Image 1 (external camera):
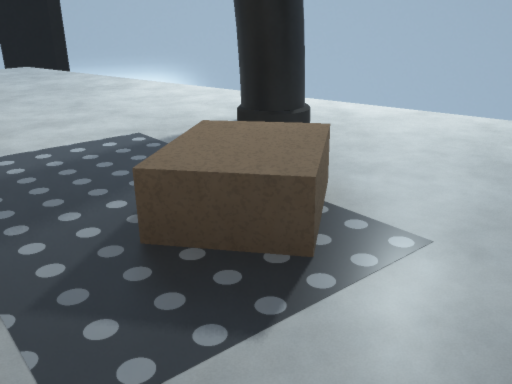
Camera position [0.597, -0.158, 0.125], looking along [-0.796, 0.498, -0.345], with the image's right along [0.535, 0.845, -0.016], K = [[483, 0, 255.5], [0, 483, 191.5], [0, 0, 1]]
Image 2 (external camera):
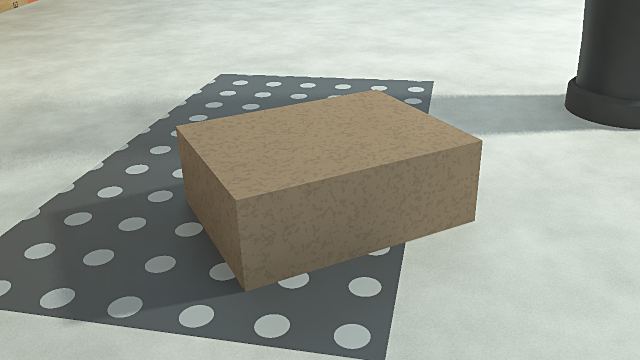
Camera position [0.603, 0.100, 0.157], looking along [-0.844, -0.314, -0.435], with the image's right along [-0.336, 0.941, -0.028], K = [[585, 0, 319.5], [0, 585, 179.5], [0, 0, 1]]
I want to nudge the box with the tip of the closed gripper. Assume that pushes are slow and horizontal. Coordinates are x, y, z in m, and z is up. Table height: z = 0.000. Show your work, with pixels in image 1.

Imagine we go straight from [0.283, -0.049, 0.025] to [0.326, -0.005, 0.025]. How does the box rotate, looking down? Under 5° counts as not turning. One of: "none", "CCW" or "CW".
Center of mass: [247, 175]
Path: [149, 167] to [234, 171]
Looking along the push, its line passes 0.001 m left of the center of mass.
That leaves almost no lever to turn it.
Answer: none
